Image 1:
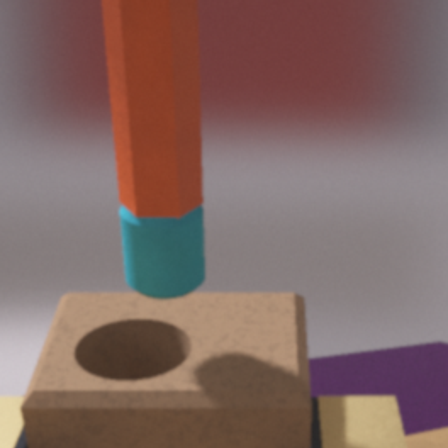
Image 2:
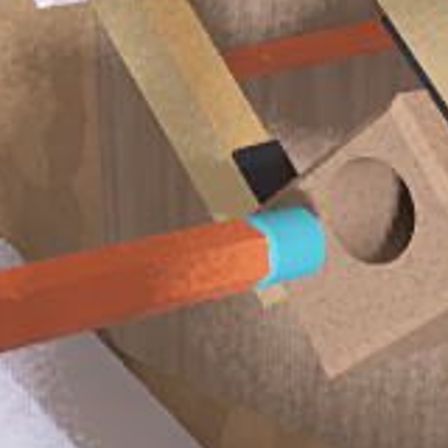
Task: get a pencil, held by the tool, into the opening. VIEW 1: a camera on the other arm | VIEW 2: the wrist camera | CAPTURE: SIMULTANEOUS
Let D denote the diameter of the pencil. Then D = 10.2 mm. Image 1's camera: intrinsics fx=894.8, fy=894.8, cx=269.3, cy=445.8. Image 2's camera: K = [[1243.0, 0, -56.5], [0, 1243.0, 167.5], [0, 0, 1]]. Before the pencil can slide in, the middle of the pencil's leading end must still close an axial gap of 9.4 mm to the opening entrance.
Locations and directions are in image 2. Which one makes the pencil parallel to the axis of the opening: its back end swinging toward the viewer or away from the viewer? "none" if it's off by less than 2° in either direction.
none

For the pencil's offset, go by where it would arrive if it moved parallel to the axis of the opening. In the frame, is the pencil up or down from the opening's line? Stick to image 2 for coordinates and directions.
It's down from the line in the frame.

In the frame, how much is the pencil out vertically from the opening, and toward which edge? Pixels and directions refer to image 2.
2.0 mm, toward the bottom edge

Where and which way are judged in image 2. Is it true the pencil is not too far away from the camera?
No

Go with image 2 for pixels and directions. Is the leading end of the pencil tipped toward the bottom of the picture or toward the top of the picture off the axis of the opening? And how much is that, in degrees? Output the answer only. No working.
0.8° up
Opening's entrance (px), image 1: x=133, y=348
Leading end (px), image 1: x=166, y=284
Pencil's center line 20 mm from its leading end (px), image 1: x=157, y=127
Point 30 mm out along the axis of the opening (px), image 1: x=108, y=123
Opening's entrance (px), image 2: x=369, y=210
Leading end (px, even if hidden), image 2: x=302, y=239
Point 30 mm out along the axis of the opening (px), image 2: x=214, y=243
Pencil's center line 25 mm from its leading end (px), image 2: x=168, y=271
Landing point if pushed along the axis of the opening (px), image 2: x=348, y=229
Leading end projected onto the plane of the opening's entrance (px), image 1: x=171, y=346
